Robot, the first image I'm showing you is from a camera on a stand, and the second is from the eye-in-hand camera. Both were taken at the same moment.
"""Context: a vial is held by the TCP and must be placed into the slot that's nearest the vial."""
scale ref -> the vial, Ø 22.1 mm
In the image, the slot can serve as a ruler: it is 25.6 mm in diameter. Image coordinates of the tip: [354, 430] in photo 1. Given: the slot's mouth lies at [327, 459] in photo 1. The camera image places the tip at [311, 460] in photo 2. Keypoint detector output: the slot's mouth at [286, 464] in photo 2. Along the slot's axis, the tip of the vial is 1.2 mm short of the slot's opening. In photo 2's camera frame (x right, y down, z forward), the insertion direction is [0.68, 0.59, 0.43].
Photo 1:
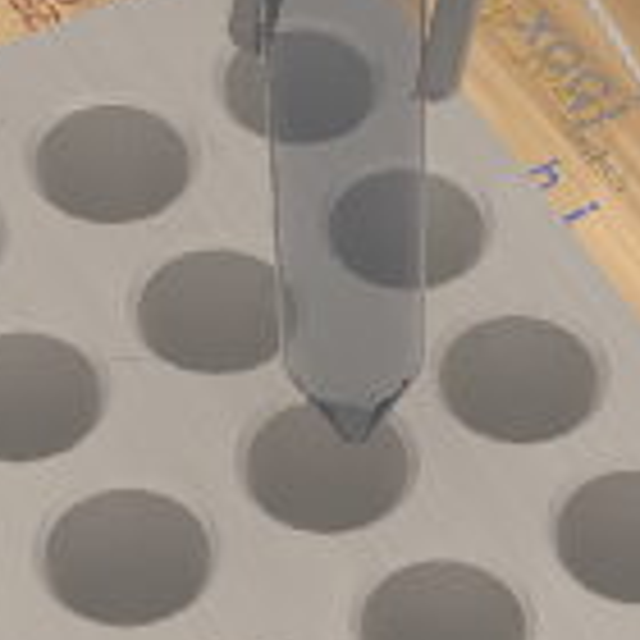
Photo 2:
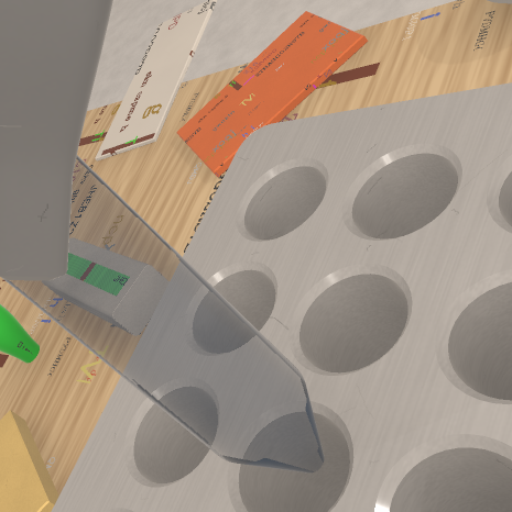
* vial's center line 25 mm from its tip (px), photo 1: [351, 326]
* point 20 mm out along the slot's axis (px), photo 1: [327, 378]
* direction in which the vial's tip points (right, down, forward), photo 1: [-0.03, 0.49, 0.87]
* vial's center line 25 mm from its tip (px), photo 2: [238, 394]
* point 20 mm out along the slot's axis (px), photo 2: [229, 417]
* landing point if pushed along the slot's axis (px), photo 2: [314, 462]
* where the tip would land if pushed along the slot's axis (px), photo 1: [354, 435]
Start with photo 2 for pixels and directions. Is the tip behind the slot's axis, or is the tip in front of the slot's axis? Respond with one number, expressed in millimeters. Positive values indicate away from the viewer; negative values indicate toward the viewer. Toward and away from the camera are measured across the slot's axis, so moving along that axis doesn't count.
-5
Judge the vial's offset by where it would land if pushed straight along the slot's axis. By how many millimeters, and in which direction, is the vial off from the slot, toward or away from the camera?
5 mm toward the camera
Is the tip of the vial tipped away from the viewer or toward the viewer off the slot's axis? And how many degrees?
1° toward
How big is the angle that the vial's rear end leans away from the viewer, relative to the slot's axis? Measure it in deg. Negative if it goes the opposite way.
+1
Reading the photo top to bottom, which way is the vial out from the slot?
Toward the top
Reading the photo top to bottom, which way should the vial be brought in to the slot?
Toward the bottom
